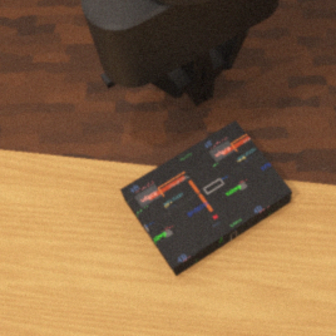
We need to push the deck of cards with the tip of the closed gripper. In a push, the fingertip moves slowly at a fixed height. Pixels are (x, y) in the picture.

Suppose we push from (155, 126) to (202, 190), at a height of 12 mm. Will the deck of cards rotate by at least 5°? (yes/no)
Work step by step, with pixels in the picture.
In the picture, it goes mostly down.
The center of mass is at (206, 196).
The push's line passes through the center of mass.
Pushing down, through the center of mass, slides it with almost no turn.
Answer: no
